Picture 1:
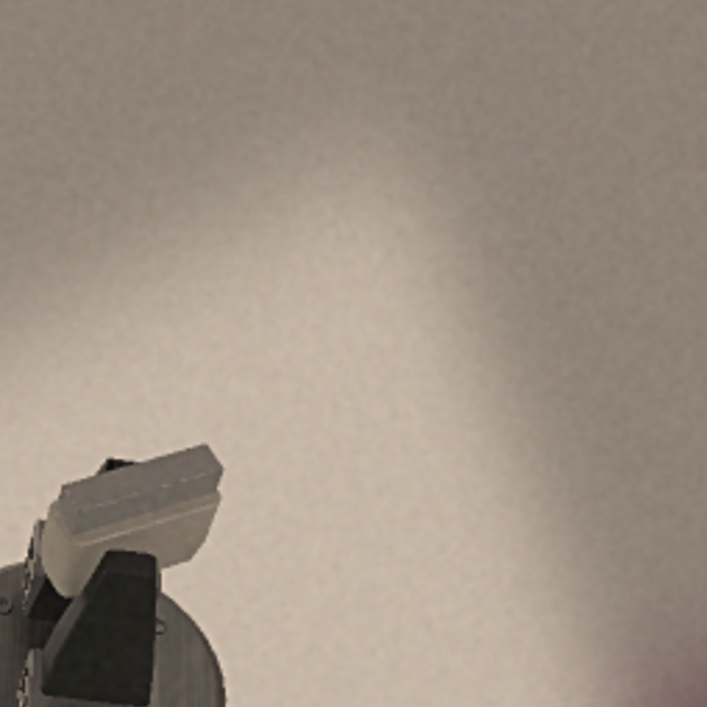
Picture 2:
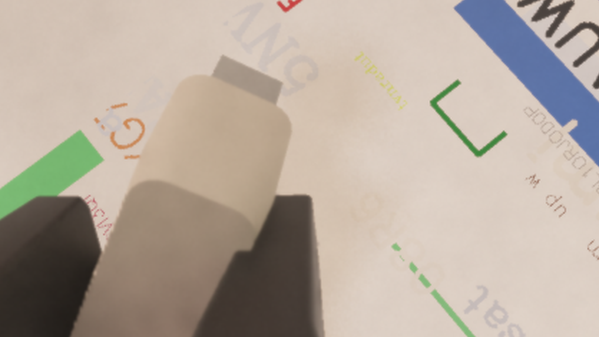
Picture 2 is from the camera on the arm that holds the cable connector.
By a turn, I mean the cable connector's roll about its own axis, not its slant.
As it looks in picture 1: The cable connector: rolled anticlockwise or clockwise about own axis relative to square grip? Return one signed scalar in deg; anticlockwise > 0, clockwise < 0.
29
